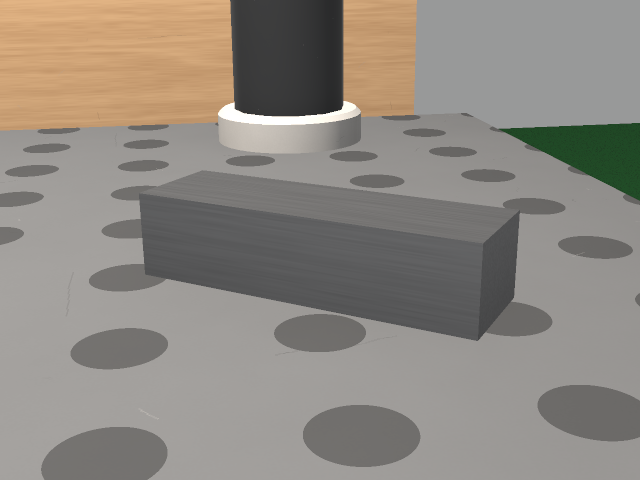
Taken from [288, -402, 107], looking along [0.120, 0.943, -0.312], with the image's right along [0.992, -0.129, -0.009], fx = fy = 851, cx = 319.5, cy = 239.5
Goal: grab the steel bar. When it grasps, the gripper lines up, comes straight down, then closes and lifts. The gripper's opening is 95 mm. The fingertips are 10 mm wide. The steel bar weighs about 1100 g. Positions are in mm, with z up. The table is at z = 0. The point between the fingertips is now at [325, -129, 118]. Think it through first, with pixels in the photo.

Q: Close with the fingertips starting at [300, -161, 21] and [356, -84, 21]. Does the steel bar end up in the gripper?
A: Open fingertips: [259, 264] and [387, 191]
Their height above the table: 21 mm
Way in: clear.
The fingers overlap it by 10 mm from their tips.
Width at the pads: 37 mm
Once gripped, the pads press on it head-on.
Weight: about 1100 g
Center of mass: [321, 244], 1 mm horizontally from the middle of where it's gripped
The pads can hold that.
Answer: Yes
